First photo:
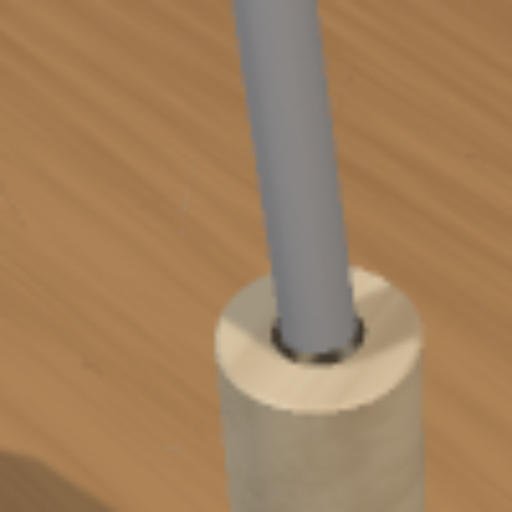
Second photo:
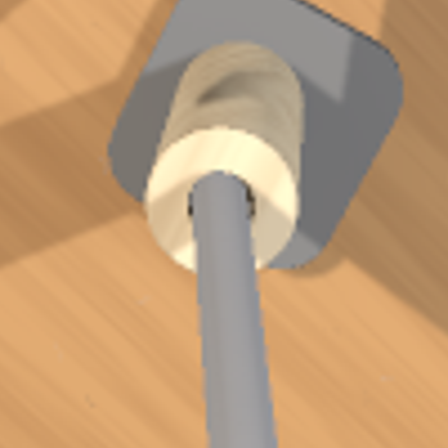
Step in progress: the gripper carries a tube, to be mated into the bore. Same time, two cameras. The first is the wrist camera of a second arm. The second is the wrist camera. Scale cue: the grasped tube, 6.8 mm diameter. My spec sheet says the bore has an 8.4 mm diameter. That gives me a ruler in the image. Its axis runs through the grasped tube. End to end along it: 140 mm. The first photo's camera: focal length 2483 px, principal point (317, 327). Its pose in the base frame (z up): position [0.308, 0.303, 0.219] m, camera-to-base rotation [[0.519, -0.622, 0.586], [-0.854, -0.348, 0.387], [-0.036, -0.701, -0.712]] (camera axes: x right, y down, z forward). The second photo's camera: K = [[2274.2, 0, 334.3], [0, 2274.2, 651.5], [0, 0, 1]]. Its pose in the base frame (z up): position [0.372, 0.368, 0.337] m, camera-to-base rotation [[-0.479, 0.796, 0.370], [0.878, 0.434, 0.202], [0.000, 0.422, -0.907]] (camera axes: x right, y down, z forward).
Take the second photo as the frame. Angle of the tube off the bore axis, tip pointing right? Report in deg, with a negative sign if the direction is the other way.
-5
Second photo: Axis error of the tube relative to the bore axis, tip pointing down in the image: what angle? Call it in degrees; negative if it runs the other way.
-8
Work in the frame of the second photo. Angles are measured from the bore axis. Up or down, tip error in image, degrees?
Up 8°
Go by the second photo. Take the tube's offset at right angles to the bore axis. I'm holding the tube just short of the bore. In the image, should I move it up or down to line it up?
down
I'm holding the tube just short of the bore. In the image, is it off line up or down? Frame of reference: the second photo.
up
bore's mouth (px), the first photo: (318, 333)
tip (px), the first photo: (319, 330)
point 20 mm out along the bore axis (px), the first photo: (309, 165)
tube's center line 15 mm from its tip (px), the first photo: (299, 189)
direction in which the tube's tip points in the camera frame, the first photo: [0.11, 0.80, 0.60]
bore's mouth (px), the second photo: (221, 205)
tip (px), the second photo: (218, 197)
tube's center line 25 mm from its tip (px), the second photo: (227, 282)
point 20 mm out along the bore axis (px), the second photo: (213, 247)
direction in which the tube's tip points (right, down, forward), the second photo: [-0.08, -0.55, 0.83]
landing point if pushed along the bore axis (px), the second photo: (219, 193)
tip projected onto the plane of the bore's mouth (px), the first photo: (319, 344)
